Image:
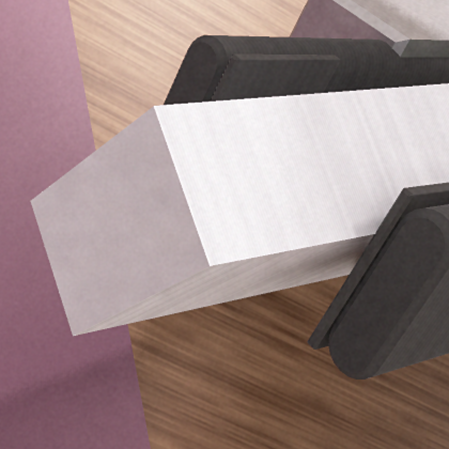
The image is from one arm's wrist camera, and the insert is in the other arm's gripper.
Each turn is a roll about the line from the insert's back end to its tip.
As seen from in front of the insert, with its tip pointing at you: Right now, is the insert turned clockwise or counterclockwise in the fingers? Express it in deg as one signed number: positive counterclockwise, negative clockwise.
-31
